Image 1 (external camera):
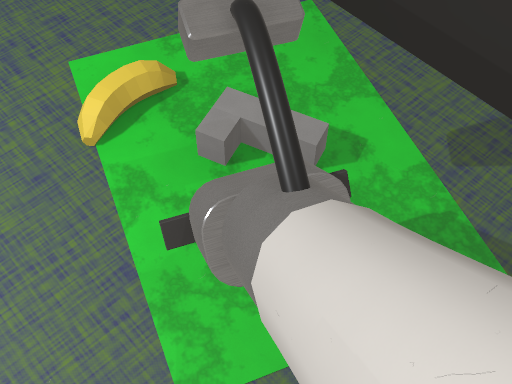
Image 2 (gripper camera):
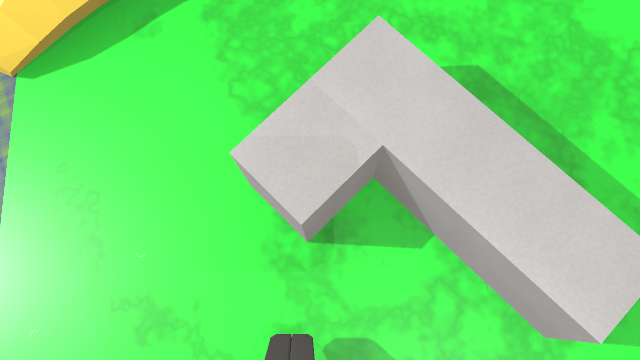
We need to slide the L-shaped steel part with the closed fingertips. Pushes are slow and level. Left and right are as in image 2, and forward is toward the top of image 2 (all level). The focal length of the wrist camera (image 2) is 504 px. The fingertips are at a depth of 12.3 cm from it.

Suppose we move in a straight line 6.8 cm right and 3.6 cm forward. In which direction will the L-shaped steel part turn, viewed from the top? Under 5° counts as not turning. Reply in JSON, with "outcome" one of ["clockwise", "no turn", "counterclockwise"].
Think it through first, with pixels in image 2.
The push goes from [292, 338] to [556, 192].
In image 2, it goes mostly right.
The center of mass is at [426, 177].
The push's line passes below the center of mass.
Pushing right, below the center of mass, turns it counterclockwise.
Answer: {"outcome": "counterclockwise"}

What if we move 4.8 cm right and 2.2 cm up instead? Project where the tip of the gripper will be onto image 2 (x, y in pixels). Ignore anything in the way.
[524, 344]
